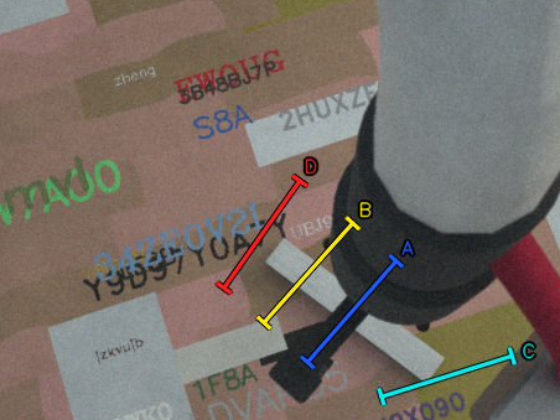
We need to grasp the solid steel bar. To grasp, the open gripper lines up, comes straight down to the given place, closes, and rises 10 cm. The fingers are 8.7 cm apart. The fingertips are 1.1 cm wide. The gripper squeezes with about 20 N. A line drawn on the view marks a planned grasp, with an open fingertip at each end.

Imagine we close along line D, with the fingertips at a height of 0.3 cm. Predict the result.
The fingers miss it, and close on air.
